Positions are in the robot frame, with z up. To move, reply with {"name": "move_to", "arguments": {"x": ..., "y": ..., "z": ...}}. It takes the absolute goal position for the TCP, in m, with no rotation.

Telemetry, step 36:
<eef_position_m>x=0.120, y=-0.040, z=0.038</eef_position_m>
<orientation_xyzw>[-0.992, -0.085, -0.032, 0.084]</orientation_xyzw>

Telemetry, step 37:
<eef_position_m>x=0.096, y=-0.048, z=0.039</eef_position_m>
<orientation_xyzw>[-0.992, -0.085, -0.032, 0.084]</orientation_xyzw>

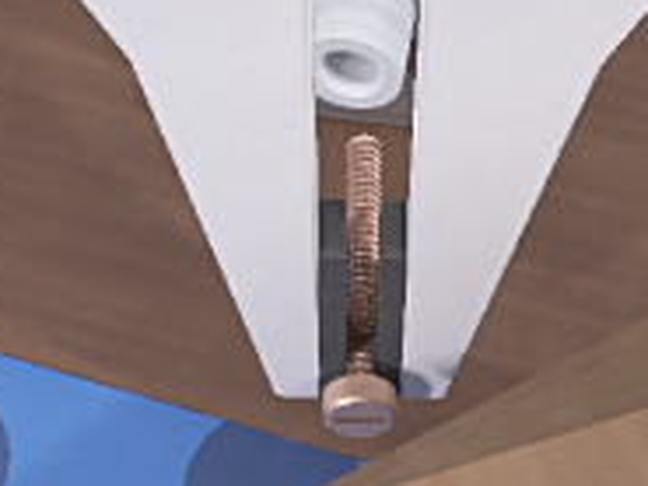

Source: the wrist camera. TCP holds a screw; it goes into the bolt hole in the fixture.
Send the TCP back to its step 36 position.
{"name": "move_to", "arguments": {"x": 0.120, "y": -0.040, "z": 0.038}}

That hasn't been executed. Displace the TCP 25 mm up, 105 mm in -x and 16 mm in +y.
{"name": "move_to", "arguments": {"x": -0.009, "y": -0.032, "z": 0.064}}
